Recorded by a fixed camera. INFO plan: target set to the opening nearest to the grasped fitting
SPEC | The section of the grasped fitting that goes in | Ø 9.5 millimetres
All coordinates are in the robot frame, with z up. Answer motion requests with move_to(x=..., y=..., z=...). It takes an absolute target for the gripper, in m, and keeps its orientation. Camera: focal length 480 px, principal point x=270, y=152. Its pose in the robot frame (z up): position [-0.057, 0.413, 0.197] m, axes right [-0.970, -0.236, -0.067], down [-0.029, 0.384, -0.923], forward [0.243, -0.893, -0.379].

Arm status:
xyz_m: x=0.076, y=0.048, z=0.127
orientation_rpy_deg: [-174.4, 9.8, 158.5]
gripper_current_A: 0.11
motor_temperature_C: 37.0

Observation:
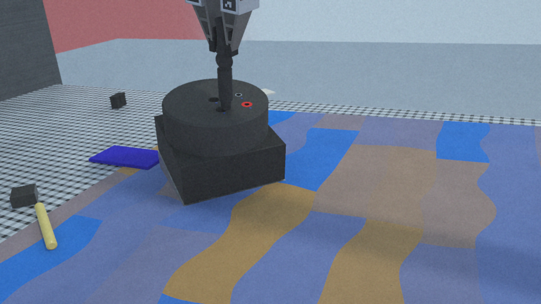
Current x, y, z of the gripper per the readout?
x=0.076, y=0.048, z=0.127
